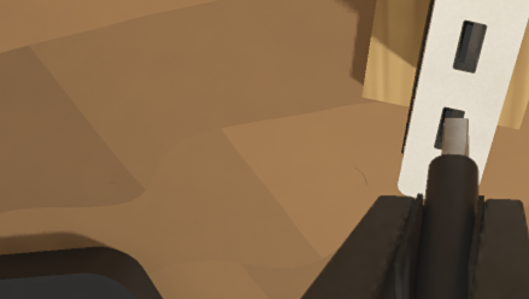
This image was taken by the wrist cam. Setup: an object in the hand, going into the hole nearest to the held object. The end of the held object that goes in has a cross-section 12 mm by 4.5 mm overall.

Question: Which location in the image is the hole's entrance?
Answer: (469, 47)
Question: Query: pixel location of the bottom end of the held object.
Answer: (457, 142)
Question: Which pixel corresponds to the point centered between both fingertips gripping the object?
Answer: (450, 236)
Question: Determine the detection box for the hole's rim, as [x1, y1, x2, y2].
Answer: [451, 19, 487, 73]
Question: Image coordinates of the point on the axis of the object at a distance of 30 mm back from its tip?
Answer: (448, 253)
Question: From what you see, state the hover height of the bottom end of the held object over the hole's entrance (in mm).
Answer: 26.0 mm
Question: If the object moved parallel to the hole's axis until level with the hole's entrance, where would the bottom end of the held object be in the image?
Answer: (466, 64)
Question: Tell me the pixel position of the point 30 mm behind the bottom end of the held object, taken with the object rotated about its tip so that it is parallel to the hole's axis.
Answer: (444, 257)
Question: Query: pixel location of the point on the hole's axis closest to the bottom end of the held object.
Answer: (461, 125)
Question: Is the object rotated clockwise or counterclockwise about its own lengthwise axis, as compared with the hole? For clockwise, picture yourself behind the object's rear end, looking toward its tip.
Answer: counterclockwise
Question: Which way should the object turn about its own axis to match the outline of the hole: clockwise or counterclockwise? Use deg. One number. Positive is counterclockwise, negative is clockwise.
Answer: -13
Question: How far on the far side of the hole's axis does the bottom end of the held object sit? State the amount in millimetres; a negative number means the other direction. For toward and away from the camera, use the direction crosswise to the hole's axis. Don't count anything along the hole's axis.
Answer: 4.4
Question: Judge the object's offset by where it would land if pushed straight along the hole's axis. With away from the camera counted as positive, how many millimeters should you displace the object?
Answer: -4.4 mm
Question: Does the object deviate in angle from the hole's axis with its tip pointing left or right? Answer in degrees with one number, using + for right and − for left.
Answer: -1
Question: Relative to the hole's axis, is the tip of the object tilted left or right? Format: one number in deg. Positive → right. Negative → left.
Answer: -1
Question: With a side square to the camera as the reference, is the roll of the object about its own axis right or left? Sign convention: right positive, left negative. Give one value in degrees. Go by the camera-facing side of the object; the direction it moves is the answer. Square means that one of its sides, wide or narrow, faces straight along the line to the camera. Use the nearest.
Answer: -5
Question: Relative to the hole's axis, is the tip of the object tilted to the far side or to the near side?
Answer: far side
